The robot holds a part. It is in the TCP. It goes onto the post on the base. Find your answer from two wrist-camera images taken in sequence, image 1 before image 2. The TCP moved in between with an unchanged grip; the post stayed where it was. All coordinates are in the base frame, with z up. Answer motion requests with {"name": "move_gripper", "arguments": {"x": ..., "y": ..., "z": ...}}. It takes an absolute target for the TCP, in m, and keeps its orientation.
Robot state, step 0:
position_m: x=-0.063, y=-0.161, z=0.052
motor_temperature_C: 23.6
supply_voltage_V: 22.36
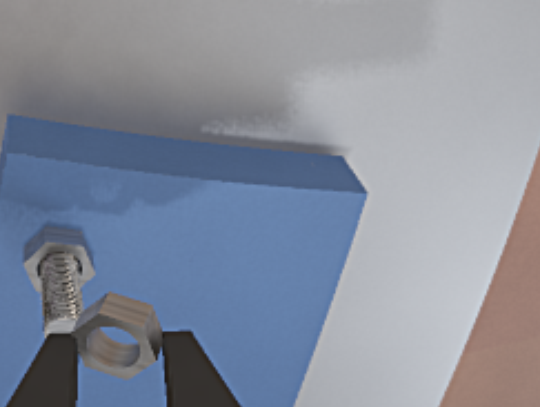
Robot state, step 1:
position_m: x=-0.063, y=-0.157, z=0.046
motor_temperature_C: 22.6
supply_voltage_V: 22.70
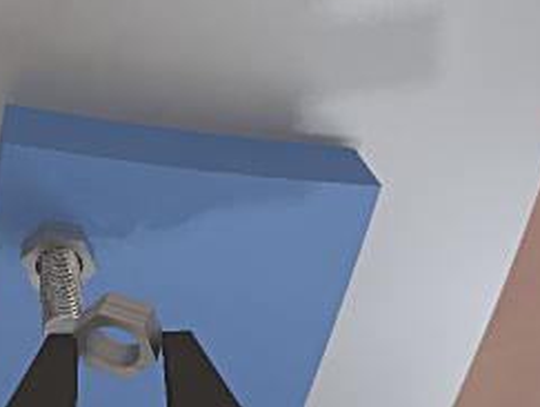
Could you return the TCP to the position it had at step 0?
{"name": "move_gripper", "arguments": {"x": -0.063, "y": -0.161, "z": 0.052}}

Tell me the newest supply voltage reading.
22.70 V

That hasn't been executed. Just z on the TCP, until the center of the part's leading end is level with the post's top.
{"name": "move_gripper", "arguments": {"x": -0.063, "y": -0.157, "z": 0.043}}
